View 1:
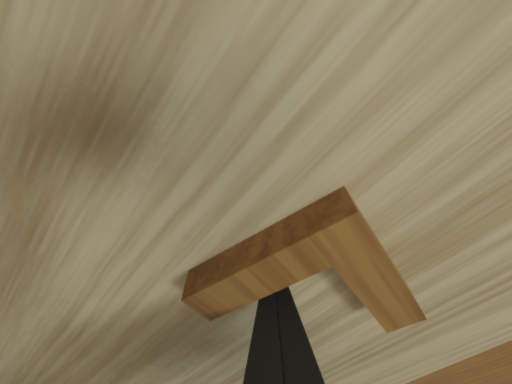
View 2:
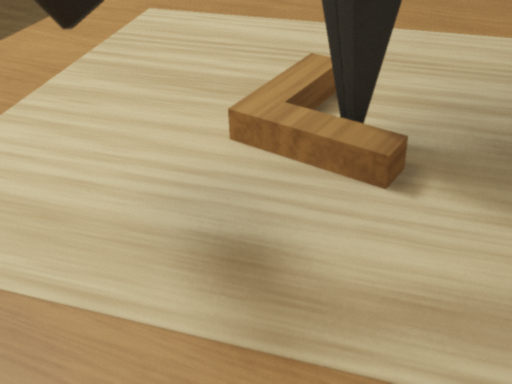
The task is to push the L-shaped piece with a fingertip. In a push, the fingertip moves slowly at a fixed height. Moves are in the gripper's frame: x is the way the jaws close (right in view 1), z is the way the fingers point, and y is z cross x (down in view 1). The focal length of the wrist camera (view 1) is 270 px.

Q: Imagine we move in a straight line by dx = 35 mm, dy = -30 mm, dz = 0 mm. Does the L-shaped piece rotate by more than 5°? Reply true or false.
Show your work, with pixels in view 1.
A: The push goes from (274, 286) to (361, 240).
In view 1, it goes mostly right.
The center of mass is at (316, 268).
The push's line passes through the center of mass.
Pushing right, through the center of mass, slides it with almost no turn.
Answer: false
